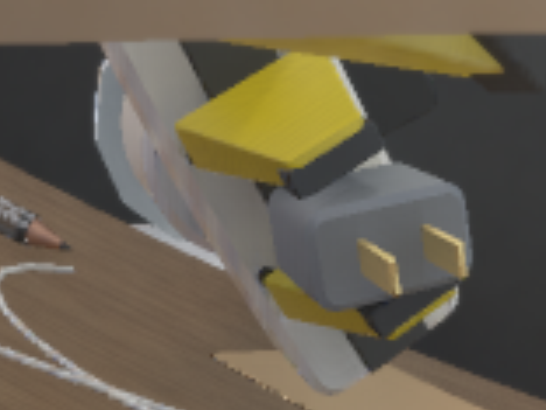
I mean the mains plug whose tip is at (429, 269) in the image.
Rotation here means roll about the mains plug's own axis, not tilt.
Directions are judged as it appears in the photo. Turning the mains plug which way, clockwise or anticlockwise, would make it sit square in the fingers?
anticlockwise

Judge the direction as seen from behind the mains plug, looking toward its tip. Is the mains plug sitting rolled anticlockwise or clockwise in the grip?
anticlockwise
